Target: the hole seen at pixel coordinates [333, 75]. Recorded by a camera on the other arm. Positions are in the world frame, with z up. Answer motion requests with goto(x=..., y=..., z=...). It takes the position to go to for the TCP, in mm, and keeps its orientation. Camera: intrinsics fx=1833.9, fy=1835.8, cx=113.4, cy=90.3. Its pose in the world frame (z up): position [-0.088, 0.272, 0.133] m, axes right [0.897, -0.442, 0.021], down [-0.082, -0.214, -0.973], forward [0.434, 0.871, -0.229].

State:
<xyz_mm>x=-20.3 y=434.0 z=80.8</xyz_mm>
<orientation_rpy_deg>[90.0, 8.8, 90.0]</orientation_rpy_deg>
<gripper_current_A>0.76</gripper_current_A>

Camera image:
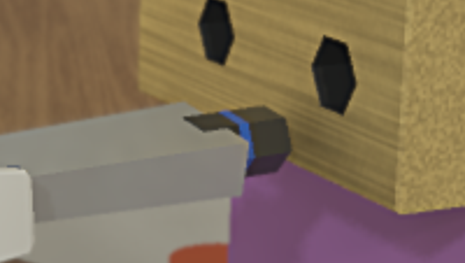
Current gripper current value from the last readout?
0.76 A
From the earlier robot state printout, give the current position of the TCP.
x=-20.3 y=434.0 z=80.8
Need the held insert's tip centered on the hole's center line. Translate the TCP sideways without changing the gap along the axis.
goto(x=-20.3, y=425.5, z=89.6)
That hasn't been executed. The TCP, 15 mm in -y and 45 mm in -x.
goto(x=-65.3, y=419.0, z=80.8)
